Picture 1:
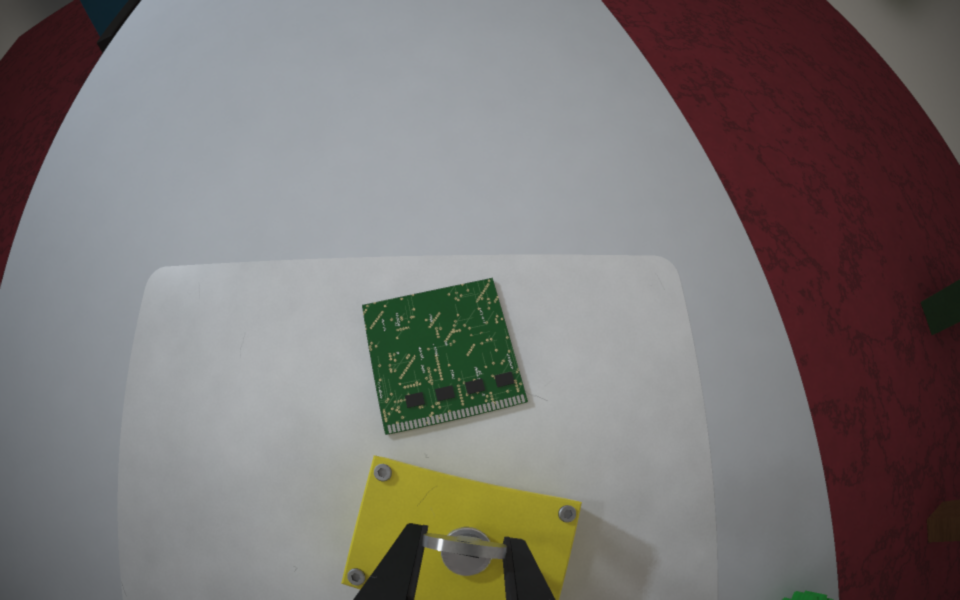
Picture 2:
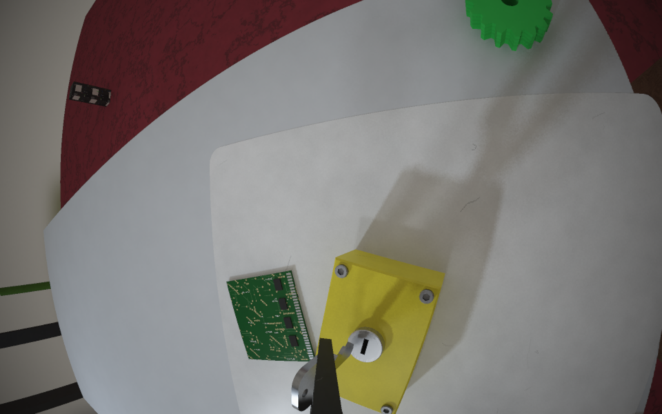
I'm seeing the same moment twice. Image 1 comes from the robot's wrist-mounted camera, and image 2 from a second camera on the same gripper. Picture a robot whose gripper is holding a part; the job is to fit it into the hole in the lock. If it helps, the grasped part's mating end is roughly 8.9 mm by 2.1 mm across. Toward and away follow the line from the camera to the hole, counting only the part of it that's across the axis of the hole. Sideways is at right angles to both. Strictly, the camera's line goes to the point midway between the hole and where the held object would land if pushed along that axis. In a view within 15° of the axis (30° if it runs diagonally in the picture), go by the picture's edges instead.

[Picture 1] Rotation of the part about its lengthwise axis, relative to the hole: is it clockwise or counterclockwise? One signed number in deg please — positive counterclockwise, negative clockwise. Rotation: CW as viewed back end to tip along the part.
5
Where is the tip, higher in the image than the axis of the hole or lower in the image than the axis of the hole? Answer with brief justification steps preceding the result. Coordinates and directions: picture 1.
Tip at [470, 539], hole at [466, 552]
Gap along the axis ≈ 3.3 mm
Pushed straight in, it lands at [470, 538]
Its miss has a component of 14.4 px toward the top of the picture
Scale that way ≈ 2.57 px/mm
Offset = 14.4 / 2.57 = 5.6 mm
=> Higher
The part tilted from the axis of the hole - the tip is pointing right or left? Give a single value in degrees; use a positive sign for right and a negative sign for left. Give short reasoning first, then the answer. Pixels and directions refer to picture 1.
Tip at [470, 539]
30 mm back along its center line: [466, 544]
If it were straight, that would be at [474, 555]
The difference has a component of 8.4 px left
At about 3.48 px/mm, that's 8.4 / 3.48 = 2.4 mm
Its back end leans asin(2.4 / 30) = 5° that way, so its tip points right
=> 5
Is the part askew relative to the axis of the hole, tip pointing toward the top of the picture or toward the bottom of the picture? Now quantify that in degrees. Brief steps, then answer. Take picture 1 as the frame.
Tip at [470, 539]
30 mm back along its center line: [466, 544]
If it were straight, that would be at [474, 555]
The difference has a component of 11.0 px toward the top of the picture
At about 3.22 px/mm, that's 11.0 / 3.22 = 3.4 mm
Its back end leans asin(3.4 / 30) = 7° that way, so its tip points toward the bottom of the picture
=> Down, 7 deg
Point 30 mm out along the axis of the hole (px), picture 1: [469, 571]
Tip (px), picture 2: [351, 345]
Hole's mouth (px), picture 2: [364, 346]
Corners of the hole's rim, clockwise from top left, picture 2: [364, 338], [368, 340], [364, 355], [360, 353]
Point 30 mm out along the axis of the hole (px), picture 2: [340, 376]
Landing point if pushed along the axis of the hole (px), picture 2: [354, 342]
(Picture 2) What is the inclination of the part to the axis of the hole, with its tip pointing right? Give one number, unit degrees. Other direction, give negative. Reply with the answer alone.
3
